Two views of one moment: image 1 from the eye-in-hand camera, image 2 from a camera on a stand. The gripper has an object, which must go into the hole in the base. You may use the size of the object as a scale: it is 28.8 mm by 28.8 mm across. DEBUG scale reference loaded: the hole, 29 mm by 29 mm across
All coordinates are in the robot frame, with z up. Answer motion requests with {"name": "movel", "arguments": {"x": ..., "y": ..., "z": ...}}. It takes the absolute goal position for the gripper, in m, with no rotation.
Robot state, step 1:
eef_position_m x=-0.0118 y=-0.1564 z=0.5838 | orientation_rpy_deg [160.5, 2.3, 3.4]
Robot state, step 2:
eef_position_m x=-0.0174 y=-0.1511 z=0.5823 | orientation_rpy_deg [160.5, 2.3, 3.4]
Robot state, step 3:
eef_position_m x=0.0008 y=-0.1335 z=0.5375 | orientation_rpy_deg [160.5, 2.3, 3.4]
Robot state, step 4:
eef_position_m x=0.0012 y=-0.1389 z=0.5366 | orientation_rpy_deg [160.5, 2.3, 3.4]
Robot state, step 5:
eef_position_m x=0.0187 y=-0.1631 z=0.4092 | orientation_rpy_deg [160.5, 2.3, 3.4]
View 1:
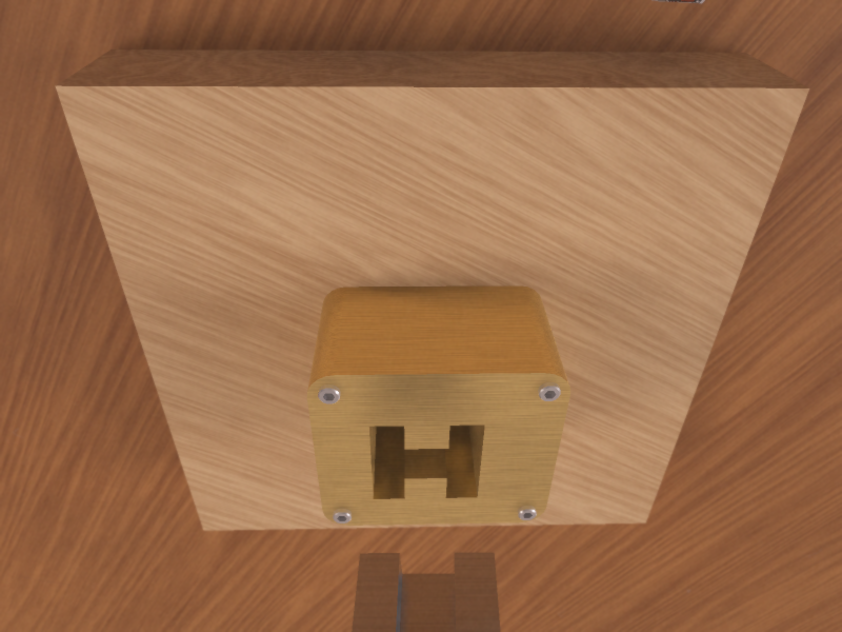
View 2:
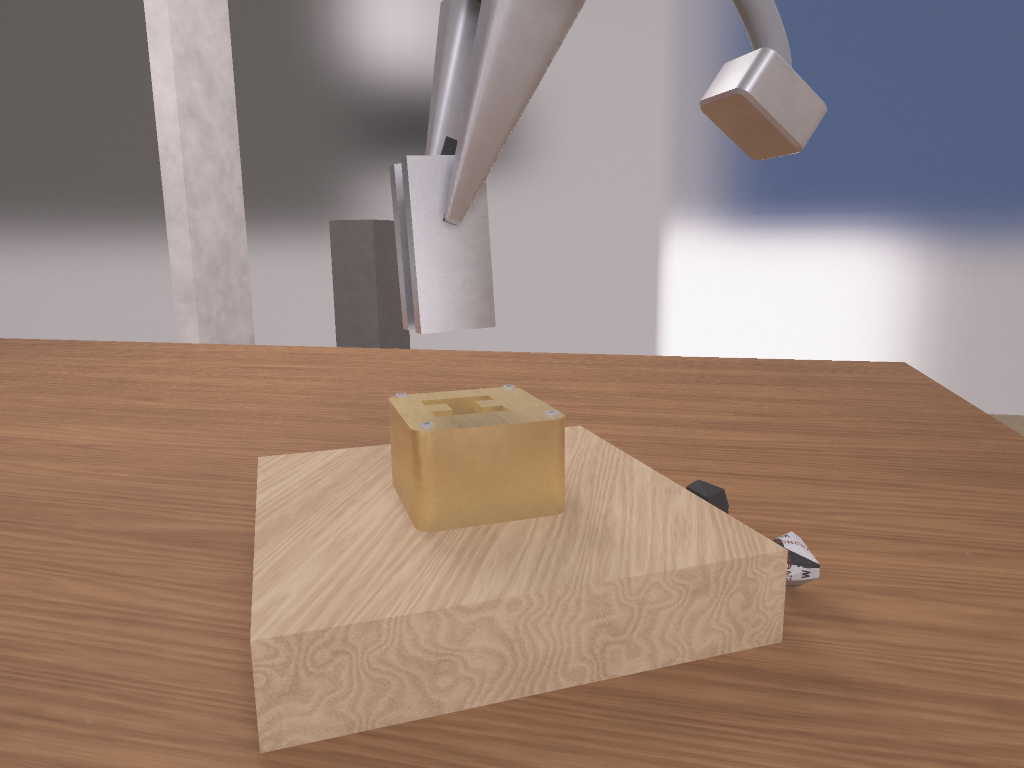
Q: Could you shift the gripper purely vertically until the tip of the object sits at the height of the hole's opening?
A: {"name": "movel", "arguments": {"x": 0.0187, "y": -0.1631, "z": 0.3781}}
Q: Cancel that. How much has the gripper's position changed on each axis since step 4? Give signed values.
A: x=0.0175 y=-0.0242 z=-0.1274
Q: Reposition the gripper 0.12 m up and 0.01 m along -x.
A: {"name": "movel", "arguments": {"x": 0.0087, "y": -0.1631, "z": 0.5292}}
